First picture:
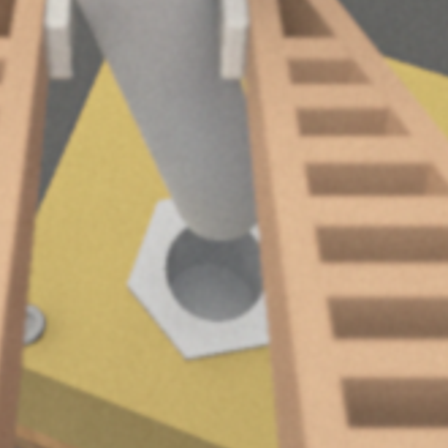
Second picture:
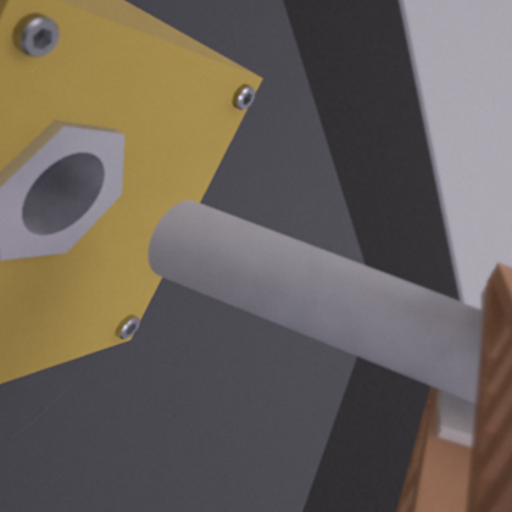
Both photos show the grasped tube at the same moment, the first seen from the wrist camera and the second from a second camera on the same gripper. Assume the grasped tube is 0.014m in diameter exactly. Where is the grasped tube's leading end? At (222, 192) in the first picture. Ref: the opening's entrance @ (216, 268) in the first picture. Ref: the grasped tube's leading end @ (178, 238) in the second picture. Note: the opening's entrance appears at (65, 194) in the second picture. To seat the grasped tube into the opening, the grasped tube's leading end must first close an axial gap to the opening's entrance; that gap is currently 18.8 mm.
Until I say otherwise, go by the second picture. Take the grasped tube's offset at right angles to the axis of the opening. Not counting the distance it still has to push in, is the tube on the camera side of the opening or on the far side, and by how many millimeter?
On the far side, 4 mm.

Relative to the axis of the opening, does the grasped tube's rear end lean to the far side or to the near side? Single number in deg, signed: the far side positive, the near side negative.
-7

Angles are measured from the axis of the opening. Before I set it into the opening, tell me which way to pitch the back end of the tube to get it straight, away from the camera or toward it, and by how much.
Away from the camera by 7°

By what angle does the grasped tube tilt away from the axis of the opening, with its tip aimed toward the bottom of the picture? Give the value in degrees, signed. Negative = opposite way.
8

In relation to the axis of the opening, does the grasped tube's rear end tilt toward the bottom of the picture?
No

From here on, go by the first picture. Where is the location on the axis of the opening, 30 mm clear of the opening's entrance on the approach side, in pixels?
(227, 196)

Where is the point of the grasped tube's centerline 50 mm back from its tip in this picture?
(159, 23)

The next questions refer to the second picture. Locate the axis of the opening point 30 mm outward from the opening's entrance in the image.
(212, 282)

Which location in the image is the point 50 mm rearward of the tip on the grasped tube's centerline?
(441, 341)

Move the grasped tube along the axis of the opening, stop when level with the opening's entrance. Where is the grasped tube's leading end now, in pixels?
(89, 185)

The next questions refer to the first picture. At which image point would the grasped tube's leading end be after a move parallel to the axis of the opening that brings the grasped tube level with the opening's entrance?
(215, 237)
